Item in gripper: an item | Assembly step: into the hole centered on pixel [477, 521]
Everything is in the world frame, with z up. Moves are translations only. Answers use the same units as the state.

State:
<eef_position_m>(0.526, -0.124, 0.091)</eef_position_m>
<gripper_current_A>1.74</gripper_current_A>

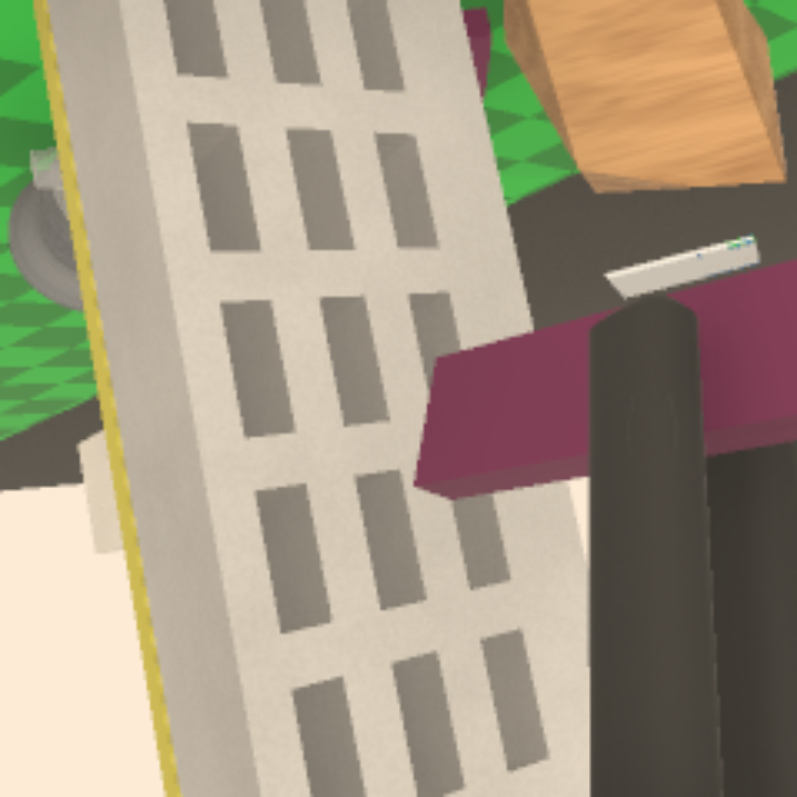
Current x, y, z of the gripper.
(0.526, -0.124, 0.091)

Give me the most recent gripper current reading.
1.74 A
